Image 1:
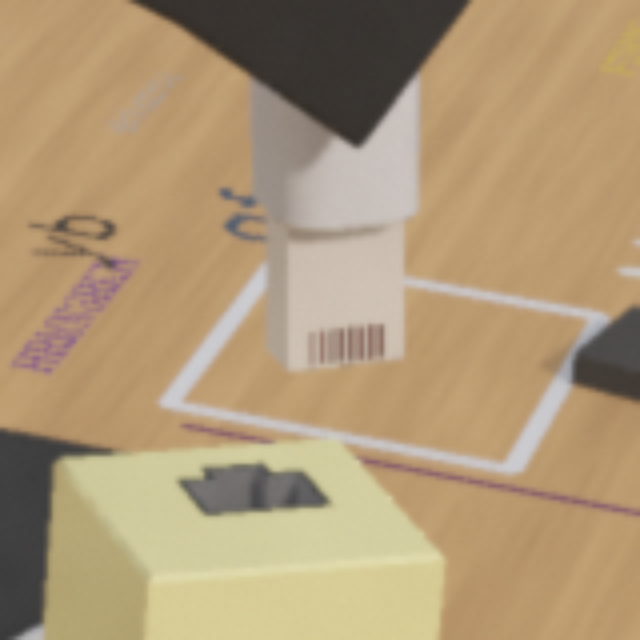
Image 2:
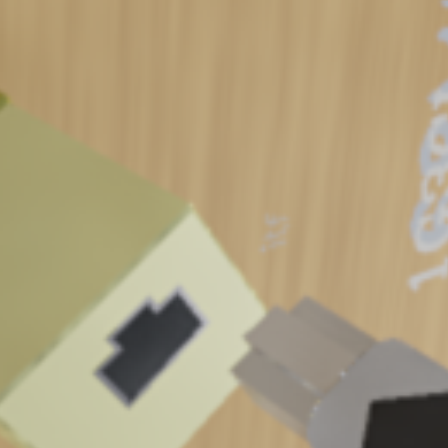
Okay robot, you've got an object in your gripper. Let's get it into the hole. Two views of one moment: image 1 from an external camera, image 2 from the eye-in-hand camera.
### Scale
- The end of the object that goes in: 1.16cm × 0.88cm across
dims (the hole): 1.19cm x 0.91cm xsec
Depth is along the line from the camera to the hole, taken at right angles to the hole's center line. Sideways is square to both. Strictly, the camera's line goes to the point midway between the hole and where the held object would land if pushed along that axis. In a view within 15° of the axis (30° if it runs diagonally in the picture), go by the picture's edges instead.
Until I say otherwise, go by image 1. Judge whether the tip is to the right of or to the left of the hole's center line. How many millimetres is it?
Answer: 7 mm right

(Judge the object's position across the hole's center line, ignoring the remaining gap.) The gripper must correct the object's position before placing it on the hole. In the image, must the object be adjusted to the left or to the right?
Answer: To the left

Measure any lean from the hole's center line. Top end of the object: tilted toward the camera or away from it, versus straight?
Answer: Away

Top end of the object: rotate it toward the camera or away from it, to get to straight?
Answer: Toward

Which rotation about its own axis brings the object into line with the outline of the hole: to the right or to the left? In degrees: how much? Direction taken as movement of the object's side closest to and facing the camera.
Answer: 1 deg right

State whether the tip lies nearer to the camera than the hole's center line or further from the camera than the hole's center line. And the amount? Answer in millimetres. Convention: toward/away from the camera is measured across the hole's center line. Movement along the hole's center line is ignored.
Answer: 3 mm further

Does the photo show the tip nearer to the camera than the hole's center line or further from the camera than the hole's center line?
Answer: further

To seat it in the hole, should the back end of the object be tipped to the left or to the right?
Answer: right

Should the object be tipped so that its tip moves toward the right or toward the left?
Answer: Its tip should move toward the left.
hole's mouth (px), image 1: [254, 492]
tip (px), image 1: [334, 355]
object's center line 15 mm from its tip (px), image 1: [334, 207]
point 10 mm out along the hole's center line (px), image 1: [262, 397]
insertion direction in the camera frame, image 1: [-0.04, 0.96, 0.29]
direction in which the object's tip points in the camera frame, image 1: [0.03, 0.97, 0.24]
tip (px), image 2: [278, 348]
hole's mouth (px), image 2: [153, 346]
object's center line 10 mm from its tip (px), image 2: [336, 387]
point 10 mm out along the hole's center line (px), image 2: [211, 384]
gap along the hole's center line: 14 mm
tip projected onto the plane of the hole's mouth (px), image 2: [197, 298]
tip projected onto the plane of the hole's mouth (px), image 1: [323, 486]

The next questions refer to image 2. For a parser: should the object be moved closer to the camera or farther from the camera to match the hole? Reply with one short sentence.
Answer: It should be moved closer to the camera.

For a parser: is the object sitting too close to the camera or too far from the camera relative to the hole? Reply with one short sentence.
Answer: It is too far from the camera.

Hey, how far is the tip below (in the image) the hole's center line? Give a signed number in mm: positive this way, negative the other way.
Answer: -7

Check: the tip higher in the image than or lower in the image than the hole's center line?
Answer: higher
